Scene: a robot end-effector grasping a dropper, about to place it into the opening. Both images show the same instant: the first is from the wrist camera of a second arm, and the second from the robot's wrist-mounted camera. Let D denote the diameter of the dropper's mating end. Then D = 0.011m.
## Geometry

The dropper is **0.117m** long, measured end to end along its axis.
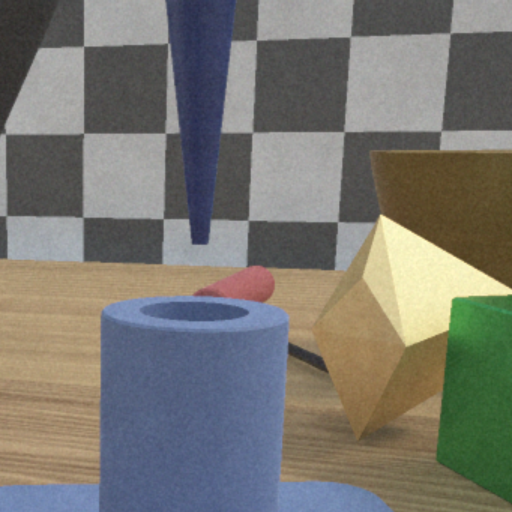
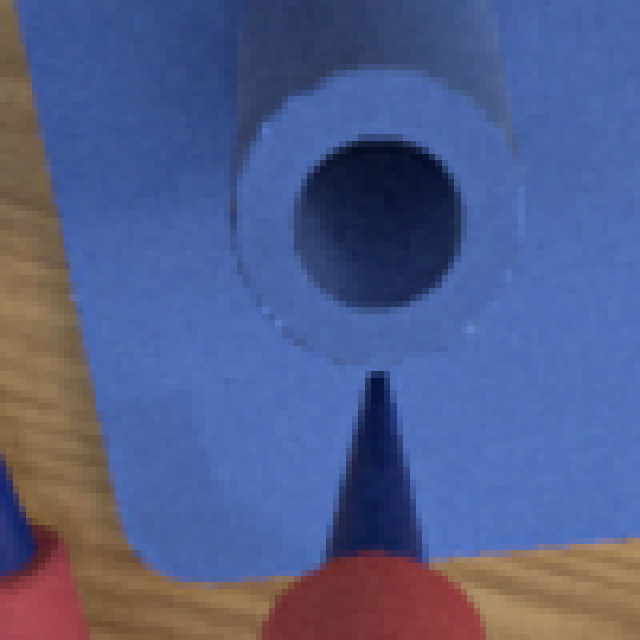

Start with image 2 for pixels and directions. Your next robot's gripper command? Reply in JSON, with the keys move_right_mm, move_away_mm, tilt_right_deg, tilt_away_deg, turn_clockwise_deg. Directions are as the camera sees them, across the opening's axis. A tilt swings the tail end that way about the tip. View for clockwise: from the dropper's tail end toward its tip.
{"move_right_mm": 0.8, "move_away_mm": -9.3, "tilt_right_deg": 2, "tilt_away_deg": -1, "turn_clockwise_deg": 0}
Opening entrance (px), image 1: [193, 310]
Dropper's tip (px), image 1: [200, 243]
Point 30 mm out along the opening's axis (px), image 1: [200, 94]
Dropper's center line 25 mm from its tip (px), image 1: [200, 43]
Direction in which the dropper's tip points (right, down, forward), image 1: [0.04, 0.97, 0.25]
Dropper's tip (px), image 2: [378, 381]
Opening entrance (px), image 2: [378, 226]
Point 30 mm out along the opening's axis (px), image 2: [387, 385]
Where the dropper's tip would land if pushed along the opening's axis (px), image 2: [375, 327]
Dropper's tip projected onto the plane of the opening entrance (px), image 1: [197, 323]
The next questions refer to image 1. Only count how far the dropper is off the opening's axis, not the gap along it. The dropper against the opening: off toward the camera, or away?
toward the camera
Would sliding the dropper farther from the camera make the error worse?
No
